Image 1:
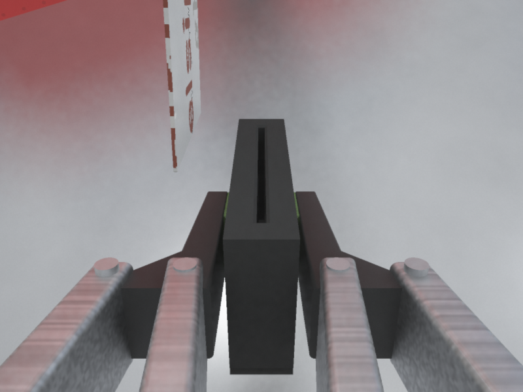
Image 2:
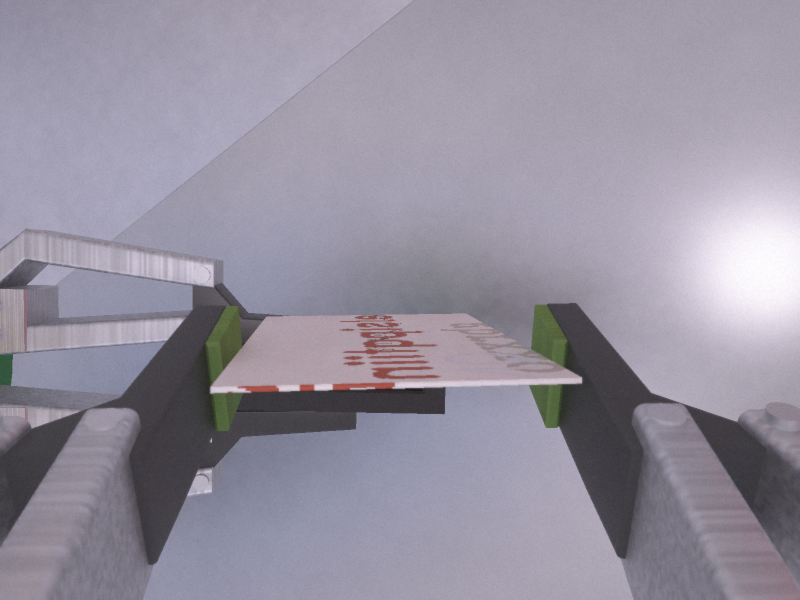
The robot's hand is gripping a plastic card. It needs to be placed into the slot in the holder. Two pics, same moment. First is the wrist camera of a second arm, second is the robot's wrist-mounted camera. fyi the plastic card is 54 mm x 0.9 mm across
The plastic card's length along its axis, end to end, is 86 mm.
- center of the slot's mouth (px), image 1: (261,163)
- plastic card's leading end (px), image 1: (189,136)
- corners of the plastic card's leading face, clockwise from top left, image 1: (197,114), (200,114), (178,170), (174,170)
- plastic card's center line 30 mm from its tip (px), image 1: (184,19)
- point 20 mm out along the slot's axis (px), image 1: (261,85)
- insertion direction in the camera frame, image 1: [0.00, 0.87, 0.49]
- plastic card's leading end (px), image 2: (367,316)
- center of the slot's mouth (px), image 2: (323,385)
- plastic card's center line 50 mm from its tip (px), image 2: (382,345)
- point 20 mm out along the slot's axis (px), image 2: (315,401)
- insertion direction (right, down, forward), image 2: [-0.02, -0.06, 1.00]
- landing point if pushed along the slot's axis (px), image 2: (368,315)
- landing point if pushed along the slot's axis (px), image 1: (190,145)
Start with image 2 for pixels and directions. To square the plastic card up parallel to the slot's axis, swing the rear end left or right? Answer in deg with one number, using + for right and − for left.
-5
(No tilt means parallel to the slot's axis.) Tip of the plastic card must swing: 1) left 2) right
2
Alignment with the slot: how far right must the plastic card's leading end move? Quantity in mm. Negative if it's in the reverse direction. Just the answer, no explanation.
-12
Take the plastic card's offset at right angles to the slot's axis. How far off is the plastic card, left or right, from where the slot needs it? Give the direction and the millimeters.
12 mm right
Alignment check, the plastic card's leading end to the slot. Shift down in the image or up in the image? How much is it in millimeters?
down, 19 mm
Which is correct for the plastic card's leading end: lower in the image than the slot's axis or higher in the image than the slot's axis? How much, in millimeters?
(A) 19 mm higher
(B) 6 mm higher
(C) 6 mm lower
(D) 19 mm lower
A
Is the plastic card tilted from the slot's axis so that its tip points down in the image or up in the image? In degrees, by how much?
up, 2°
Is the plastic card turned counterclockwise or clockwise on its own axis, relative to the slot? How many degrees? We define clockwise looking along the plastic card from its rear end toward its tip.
counterclockwise, 2°
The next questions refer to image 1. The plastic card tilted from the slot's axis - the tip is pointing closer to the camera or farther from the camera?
closer
